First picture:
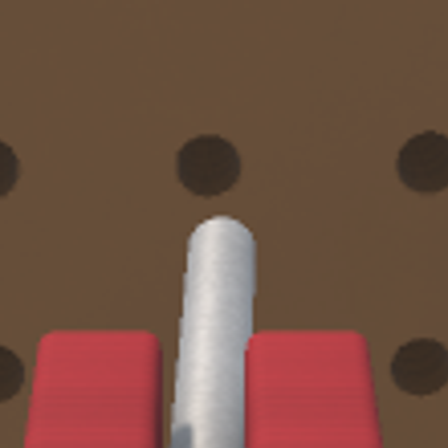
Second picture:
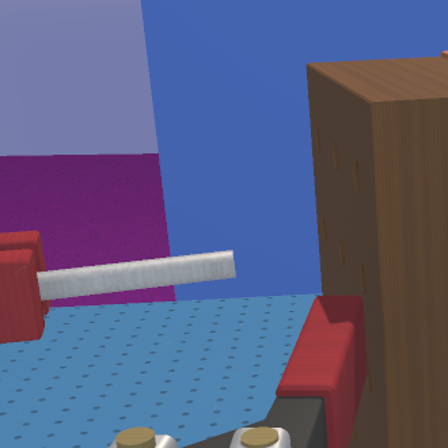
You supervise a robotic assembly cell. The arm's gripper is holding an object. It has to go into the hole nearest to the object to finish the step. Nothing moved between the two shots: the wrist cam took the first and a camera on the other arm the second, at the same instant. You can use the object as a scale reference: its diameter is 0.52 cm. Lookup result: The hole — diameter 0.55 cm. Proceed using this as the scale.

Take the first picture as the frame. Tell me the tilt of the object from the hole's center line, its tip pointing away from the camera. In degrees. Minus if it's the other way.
-1
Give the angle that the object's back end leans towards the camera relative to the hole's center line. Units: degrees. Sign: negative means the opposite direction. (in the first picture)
-1
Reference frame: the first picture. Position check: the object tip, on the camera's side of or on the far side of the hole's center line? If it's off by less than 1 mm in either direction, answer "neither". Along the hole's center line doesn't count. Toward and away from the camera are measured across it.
neither
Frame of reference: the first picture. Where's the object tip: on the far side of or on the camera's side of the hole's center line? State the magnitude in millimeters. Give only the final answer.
0 mm
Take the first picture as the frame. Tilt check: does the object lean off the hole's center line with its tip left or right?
Right
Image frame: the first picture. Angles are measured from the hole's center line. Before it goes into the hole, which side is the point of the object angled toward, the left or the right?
It's angled toward the right.
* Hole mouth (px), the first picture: (208, 167)
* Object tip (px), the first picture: (221, 248)
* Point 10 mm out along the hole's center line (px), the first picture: (214, 205)
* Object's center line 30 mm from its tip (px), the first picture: (211, 411)
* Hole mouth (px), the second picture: (342, 252)
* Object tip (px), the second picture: (234, 263)
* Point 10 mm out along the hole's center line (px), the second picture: (290, 257)
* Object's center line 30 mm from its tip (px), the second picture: (67, 283)
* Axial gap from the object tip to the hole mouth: 21 mm
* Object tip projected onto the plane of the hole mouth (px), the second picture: (342, 252)
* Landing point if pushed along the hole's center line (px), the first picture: (210, 166)
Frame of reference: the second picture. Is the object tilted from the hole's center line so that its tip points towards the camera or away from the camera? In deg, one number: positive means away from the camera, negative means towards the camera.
-5
